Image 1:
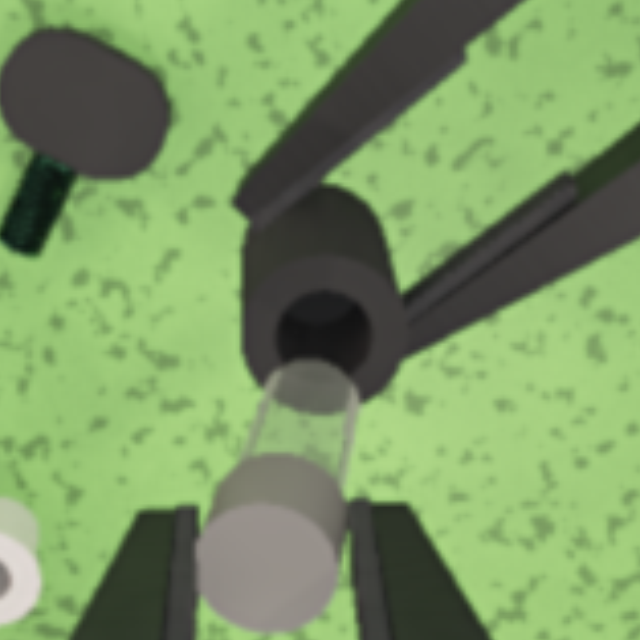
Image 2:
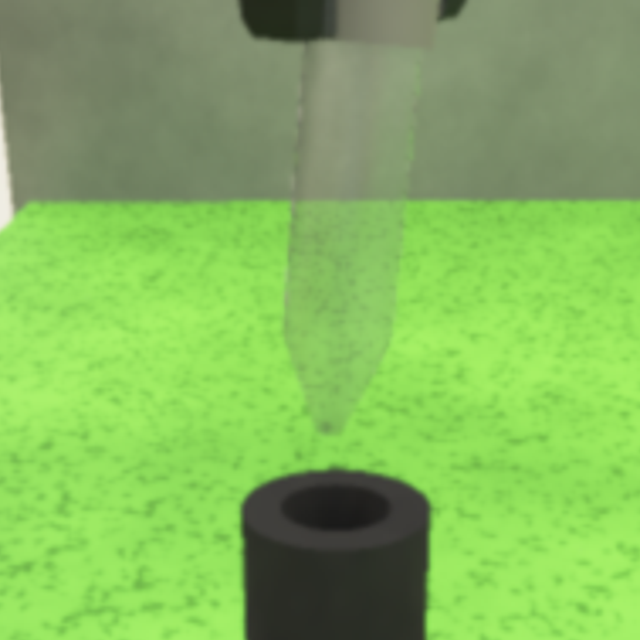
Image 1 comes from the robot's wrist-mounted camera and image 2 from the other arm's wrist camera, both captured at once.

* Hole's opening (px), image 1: (324, 337)
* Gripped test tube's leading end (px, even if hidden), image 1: (319, 374)
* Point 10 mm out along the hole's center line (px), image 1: (327, 365)
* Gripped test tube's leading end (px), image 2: (328, 432)
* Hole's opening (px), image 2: (336, 506)
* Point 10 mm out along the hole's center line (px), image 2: (336, 422)
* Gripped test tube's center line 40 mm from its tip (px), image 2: (363, 36)
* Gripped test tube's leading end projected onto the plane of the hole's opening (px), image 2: (328, 499)
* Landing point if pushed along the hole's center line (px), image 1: (316, 351)
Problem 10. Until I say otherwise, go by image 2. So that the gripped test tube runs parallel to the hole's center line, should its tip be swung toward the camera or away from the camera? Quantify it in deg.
Away, 6 deg
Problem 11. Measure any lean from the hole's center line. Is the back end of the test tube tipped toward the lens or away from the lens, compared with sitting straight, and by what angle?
Away from the lens, 6°
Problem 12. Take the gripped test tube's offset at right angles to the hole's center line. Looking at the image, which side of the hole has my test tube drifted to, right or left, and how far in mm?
Left, 0.9 mm
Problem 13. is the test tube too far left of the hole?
yes
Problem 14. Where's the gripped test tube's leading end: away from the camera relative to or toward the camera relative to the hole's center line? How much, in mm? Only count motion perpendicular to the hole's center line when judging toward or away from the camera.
Away, 1.9 mm
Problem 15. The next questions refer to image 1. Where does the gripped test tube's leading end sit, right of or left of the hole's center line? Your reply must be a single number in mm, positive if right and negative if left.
-1.1
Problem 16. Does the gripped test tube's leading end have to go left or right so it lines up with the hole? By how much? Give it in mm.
Right, 1.1 mm
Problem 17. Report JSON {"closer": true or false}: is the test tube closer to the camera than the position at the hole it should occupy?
{"closer": false}
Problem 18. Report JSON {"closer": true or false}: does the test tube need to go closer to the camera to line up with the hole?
{"closer": true}
